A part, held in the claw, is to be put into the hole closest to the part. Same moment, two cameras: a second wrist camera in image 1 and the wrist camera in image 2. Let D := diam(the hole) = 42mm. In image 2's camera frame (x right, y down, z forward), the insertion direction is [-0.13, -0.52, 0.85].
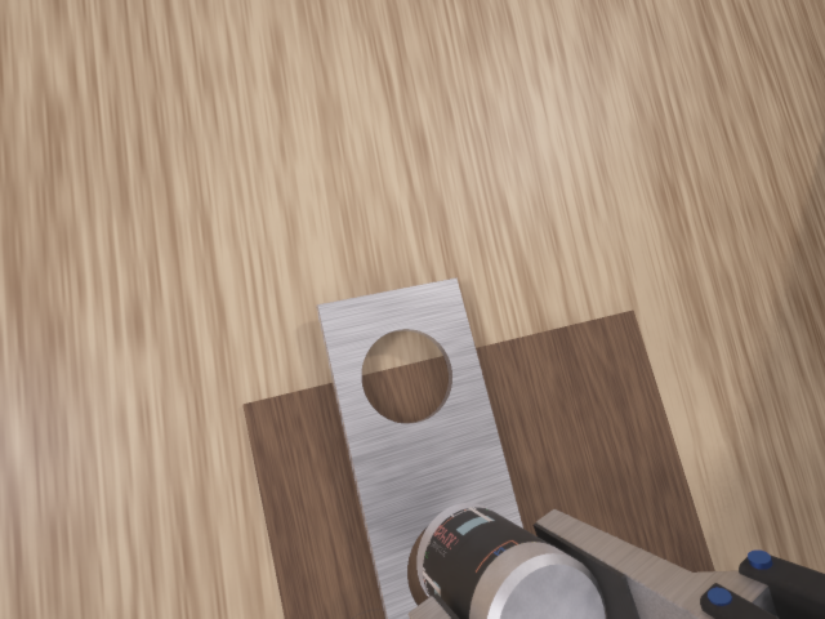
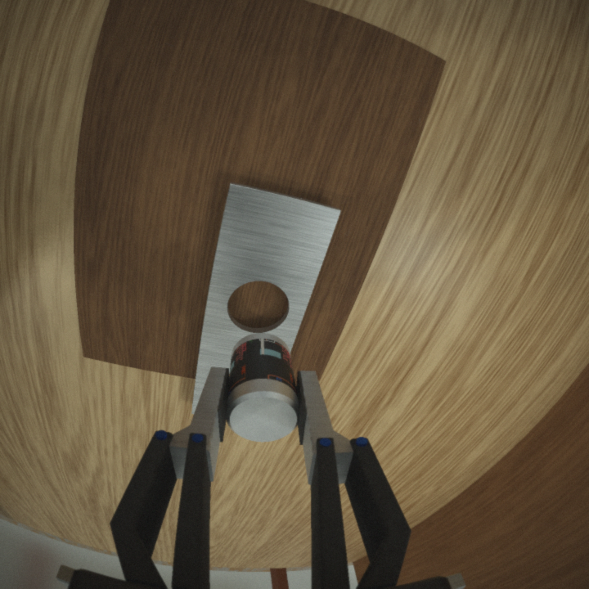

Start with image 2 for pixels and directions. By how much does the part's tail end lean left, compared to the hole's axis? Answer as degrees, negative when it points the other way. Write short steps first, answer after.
Leading end at [260, 356]
50 mm back along its center line: [263, 413]
If it were straight, that would be at [266, 420]
The difference has a component of 2.4 px left
At about 1.97 px/mm, that's 2.4 / 1.97 = 1.2 mm
Its tail end leans asin(1.2 / 50) = 1° that way, so its leading end points right
Final answer: 1
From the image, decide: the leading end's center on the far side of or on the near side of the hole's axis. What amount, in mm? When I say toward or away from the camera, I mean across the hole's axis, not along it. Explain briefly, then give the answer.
Image 2: leading end at [260, 356], hole at [258, 308]
Image 1: leading end at [462, 554], hole at [455, 568]
Let g be the gap along the axis, d the offset away from image 2's camera, and s the offset to the right in image 2
s ≈ -0.5 mm
In image 2 it looks 30.0 mm out along the axis: 0.55 g + 0.83 d = 30.0
In image 1 it looks -0.7 mm out along the axis: 0.43 g - 0.86 d - 0.28 s = -0.7
Solving: g = 30.2 mm, d = 16.1 mm
Final answer: Far side, 16.1 mm
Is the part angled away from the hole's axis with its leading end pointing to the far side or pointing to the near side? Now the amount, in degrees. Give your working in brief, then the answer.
Leading end at [260, 356]
50 mm back along its center line: [263, 413]
If it were straight, that would be at [266, 420]
The difference has a component of 6.1 px to the near side
At about 1.17 px/mm, that's 6.1 / 1.17 = 5.2 mm
Its tail end leans asin(5.2 / 50) = 6° that way, so its leading end points to the far side
Final answer: Far side, 6°
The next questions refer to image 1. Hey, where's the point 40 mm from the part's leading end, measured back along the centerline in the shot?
[521, 605]
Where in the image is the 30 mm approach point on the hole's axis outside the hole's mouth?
[483, 594]
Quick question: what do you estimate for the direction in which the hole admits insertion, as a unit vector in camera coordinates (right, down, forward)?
[-0.25, 0.19, 0.95]
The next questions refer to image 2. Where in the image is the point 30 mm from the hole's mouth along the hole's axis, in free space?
[260, 336]
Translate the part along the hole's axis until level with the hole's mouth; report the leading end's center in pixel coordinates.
[258, 327]
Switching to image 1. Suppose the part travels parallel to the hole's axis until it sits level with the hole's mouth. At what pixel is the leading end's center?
[437, 533]
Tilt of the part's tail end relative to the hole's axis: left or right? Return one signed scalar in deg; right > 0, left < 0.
4
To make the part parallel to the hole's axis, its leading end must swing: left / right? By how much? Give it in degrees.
Right, 4°
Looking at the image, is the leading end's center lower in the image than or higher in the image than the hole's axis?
Higher
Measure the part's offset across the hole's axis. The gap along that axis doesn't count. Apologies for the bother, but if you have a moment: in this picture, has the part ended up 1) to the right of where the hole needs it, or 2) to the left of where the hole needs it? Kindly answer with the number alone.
2
